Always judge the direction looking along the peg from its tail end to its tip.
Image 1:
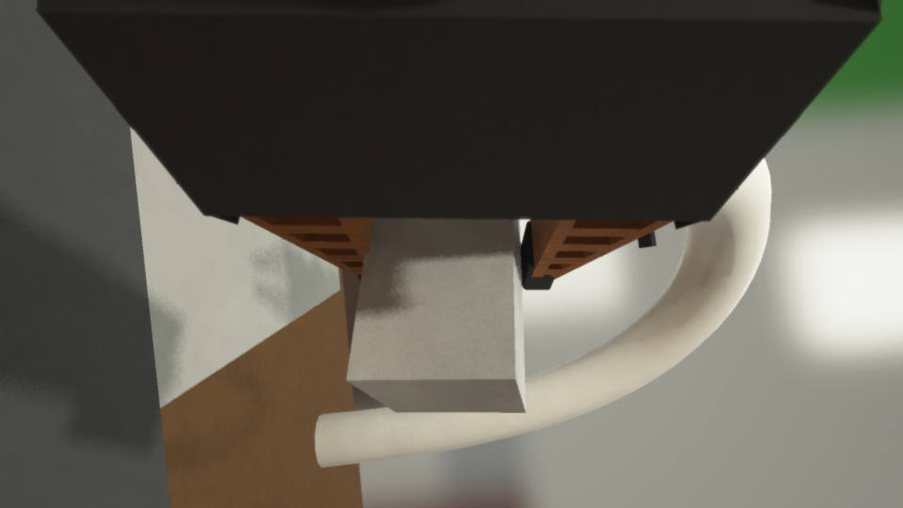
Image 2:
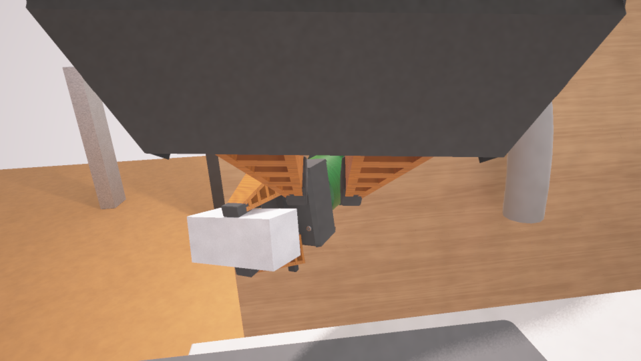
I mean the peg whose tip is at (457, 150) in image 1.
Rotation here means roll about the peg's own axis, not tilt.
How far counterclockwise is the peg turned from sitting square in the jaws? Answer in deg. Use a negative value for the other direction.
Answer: 11

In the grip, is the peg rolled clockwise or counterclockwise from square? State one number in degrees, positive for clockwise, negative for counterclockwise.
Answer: -11
